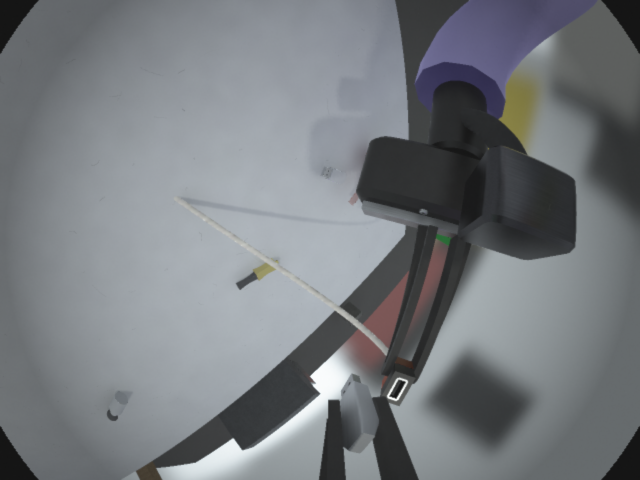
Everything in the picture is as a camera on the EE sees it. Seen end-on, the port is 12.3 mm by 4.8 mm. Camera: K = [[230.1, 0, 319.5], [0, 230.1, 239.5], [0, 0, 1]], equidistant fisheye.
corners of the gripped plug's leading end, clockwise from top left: (351, 372), (359, 375), (348, 393), (340, 391)
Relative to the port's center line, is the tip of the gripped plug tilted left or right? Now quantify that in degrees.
16 degrees left
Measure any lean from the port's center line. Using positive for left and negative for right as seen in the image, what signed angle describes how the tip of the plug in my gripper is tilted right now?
16°
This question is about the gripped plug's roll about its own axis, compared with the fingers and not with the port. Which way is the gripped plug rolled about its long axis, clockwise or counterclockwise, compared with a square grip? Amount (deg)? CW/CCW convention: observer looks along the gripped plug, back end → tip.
26 degrees clockwise
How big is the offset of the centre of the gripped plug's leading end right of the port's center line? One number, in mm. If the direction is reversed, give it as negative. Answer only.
-25
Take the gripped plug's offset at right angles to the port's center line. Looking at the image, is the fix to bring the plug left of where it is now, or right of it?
The fix is to bring it right.
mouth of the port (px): (397, 389)
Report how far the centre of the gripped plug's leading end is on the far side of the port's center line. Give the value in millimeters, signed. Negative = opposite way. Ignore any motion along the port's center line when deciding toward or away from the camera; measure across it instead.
-6
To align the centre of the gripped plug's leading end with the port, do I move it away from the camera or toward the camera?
away
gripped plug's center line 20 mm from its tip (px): (354, 406)
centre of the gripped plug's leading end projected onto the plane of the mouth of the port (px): (354, 374)
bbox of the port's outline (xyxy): [388, 379, 406, 399]
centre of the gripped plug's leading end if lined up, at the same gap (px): (397, 400)
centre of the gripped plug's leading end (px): (349, 383)
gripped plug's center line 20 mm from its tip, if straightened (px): (341, 402)
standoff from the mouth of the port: 13 mm
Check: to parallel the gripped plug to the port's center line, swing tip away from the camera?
yes
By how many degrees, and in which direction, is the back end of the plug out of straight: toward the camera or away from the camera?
3°, away from the camera
